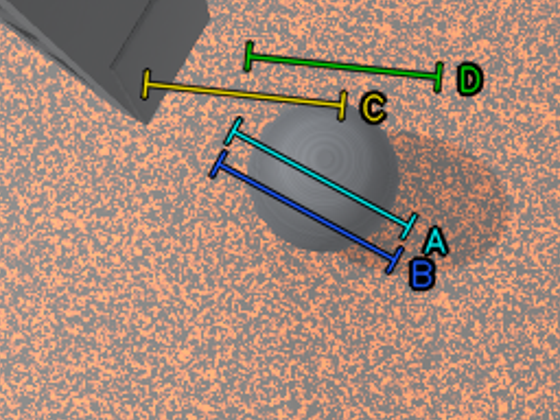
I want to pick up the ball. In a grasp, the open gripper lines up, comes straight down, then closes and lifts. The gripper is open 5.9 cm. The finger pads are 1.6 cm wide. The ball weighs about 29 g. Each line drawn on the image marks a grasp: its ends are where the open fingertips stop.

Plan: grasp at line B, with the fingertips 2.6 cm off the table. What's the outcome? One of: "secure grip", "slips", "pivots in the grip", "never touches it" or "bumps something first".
secure grip
